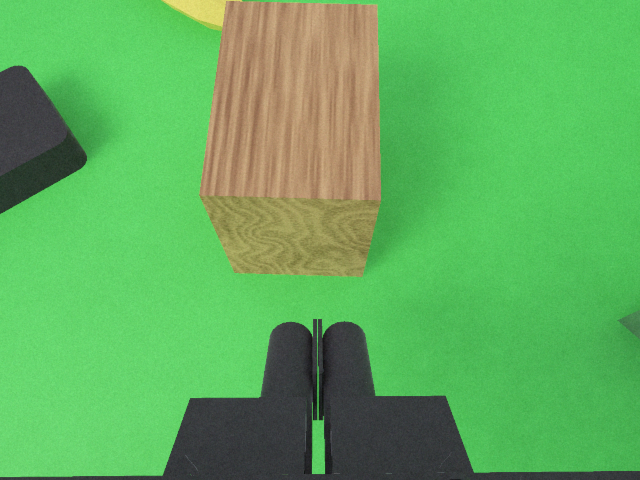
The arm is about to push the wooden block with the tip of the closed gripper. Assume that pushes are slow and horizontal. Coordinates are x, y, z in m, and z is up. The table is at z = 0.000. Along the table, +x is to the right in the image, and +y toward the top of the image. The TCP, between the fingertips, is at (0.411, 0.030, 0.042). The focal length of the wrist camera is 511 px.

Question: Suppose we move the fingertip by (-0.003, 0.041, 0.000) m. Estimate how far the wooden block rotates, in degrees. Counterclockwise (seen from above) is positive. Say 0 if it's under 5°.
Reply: 0

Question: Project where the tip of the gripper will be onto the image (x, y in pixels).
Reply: (308, 189)

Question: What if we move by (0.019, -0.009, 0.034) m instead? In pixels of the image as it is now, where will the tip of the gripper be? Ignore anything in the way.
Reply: (427, 352)

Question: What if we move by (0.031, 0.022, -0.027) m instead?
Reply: (418, 286)

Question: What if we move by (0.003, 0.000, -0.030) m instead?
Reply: (329, 361)

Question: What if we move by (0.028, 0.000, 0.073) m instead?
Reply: (579, 196)

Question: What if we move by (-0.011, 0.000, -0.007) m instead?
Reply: (273, 345)
